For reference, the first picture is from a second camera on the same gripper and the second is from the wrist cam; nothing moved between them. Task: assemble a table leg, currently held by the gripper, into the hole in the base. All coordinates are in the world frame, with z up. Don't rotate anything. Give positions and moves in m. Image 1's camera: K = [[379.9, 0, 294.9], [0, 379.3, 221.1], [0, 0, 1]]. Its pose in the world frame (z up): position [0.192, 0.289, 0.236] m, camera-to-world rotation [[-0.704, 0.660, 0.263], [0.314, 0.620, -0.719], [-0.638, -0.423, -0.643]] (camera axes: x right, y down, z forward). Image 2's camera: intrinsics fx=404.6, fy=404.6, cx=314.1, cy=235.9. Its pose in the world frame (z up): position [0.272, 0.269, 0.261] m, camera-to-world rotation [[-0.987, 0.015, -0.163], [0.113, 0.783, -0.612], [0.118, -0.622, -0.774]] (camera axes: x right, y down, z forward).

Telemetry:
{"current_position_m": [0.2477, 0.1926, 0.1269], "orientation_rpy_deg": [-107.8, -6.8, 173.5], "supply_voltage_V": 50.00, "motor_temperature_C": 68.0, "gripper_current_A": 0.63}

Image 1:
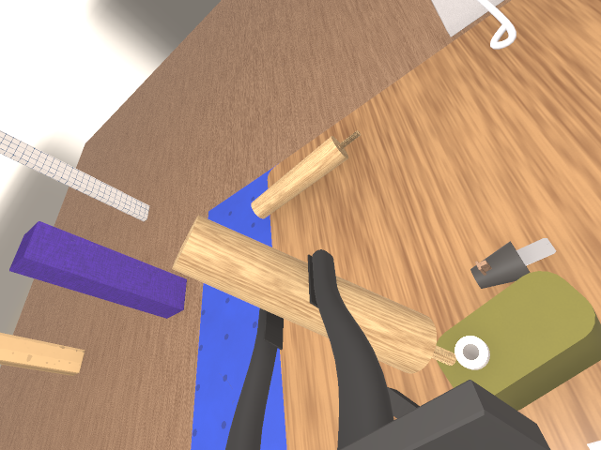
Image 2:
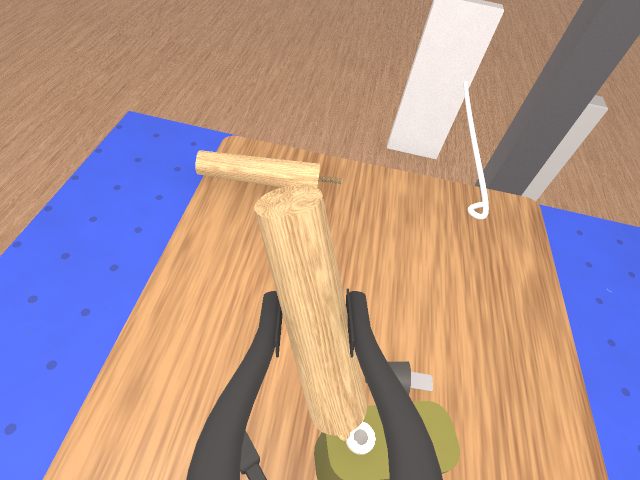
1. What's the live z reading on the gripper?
0.1269
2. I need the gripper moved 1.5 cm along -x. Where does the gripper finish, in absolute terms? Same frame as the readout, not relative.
[0.2327, 0.1926, 0.1269]
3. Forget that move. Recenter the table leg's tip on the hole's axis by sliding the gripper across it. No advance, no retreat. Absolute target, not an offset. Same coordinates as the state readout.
[0.2392, 0.1936, 0.1269]
